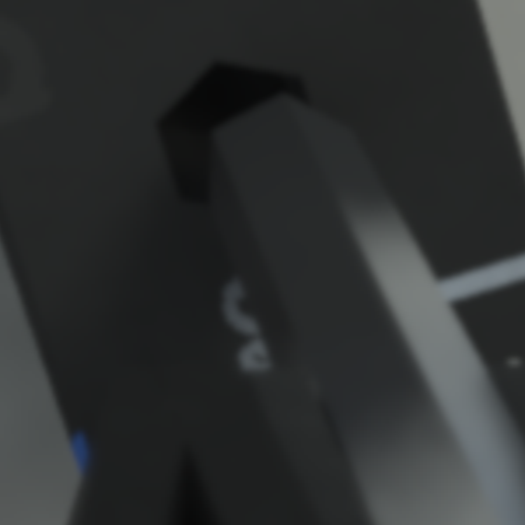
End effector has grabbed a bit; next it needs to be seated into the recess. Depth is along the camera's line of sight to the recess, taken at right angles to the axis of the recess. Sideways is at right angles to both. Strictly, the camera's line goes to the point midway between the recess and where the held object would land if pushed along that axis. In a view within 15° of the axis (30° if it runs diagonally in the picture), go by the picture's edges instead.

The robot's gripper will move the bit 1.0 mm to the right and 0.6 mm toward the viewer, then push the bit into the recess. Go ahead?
Not yet. That move goes the wrong way. Turn the bit 18 deg anticlockwise, as seen from its rear end. Move the bit 1.0 mm to the left and 0.6 mm toward the viewer. Then slide it straight in.
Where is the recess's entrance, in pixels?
[240, 138]
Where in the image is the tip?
[278, 163]
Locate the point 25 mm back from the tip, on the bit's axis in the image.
[435, 502]
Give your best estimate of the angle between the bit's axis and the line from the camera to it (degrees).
28 deg
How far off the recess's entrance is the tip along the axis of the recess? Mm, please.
2.4 mm
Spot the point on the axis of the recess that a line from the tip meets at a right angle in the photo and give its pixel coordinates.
[251, 161]
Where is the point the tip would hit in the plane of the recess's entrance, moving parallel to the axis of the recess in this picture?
[266, 140]
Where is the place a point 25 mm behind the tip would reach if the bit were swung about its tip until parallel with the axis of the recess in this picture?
[451, 493]
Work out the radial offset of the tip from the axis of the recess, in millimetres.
1.2 mm
